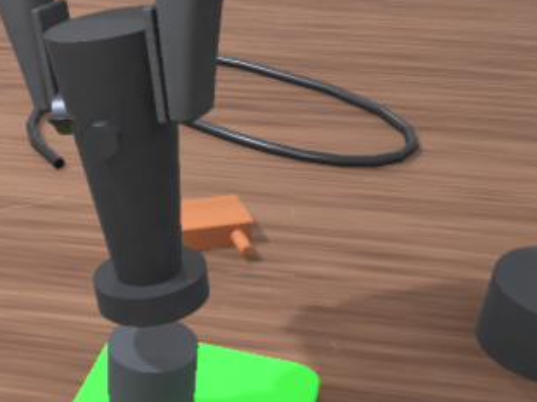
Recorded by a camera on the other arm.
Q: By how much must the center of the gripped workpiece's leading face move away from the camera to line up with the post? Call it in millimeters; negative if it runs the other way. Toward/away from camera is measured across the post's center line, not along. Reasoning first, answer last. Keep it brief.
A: Lower end at (153, 298), post at (153, 343)
Gap along the axis ≈ 15.6 mm
Pushed straight on, it lands at (152, 344)
Its miss has a component of 0.8 px towards the camera
Scale that way ≈ 2.24 px/mm
Offset = 0.8 / 2.24 = 0.4 mm
=> 0.4

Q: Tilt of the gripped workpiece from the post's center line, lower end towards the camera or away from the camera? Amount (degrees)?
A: 6° towards

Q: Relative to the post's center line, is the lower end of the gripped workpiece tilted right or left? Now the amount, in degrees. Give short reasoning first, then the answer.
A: Lower end at (153, 298)
50 mm back along its center line: (123, 113)
If it were straight, that would be at (159, 120)
The difference has a component of 36.5 px left
At about 4.3 px/mm, that's 36.5 / 4.3 = 8.5 mm
Its tail end leans asin(8.5 / 50) = 10° that way, so its lower end points right
=> 10° right

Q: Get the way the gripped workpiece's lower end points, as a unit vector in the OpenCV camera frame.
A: [0.17, 0.83, 0.52]

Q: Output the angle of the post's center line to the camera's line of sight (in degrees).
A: 52

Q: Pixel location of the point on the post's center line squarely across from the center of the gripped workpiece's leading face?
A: (154, 297)
